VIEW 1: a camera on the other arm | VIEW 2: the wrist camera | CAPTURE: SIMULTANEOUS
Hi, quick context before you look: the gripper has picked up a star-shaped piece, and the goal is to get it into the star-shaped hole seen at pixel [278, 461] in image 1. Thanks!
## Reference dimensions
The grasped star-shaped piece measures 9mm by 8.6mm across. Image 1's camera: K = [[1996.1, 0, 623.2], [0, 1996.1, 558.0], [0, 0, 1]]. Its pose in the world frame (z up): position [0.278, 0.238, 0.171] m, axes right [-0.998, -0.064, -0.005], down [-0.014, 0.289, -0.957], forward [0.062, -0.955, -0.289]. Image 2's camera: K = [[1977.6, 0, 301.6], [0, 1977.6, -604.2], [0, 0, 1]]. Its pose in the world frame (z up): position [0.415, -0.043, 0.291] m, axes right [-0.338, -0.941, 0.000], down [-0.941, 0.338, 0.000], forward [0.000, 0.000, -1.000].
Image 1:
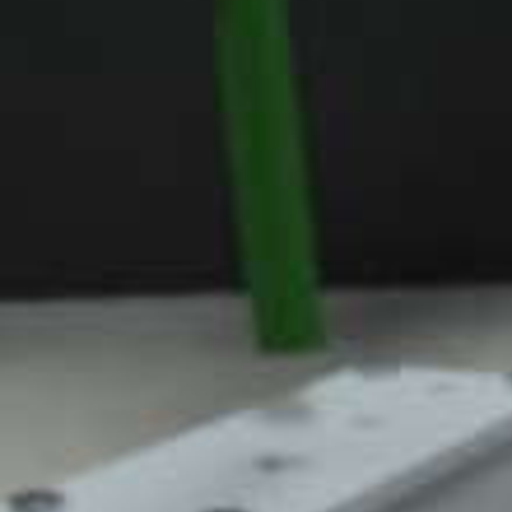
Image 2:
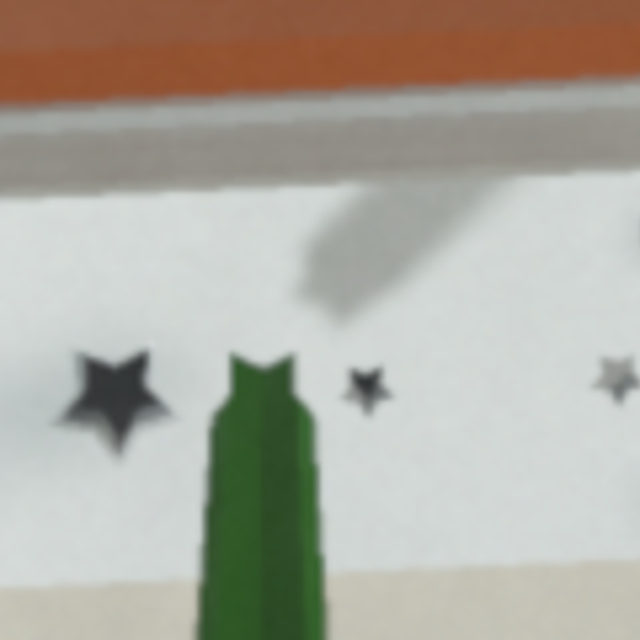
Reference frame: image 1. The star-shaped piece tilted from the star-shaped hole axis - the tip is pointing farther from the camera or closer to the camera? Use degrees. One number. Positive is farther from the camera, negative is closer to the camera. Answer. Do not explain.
-4

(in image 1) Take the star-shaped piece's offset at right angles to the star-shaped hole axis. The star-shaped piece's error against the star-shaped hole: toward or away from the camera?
Away

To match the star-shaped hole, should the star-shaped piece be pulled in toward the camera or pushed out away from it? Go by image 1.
Pulled in

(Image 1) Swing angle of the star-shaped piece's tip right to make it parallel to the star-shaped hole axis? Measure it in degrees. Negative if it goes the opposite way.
-4

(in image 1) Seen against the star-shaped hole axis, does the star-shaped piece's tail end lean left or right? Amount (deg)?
4° left

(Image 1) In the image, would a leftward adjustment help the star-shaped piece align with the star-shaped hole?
Yes

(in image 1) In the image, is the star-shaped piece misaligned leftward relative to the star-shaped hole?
No
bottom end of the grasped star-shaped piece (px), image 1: x=294, y=351
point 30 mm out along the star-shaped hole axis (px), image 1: x=264, y=214
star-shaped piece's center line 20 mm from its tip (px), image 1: x=274, y=193
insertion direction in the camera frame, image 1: [0.00, 0.96, 0.29]
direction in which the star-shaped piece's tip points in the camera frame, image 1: [0.08, 0.97, 0.24]
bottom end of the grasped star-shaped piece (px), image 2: x=262, y=398
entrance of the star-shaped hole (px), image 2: x=115, y=400
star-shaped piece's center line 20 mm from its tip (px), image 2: x=262, y=507
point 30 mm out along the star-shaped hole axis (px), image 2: x=78, y=602
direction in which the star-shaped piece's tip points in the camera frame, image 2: [-0.02, 0.09, 1.00]
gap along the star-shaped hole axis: 11 mm
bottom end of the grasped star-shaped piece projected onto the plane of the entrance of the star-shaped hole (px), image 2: x=265, y=338
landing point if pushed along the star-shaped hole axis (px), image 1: x=298, y=433
